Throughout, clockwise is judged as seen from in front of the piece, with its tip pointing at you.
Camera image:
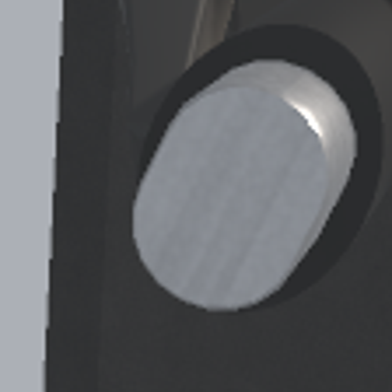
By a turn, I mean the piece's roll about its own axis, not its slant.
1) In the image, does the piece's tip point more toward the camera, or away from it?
toward
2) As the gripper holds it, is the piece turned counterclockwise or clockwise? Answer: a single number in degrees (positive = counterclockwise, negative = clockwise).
-25.6
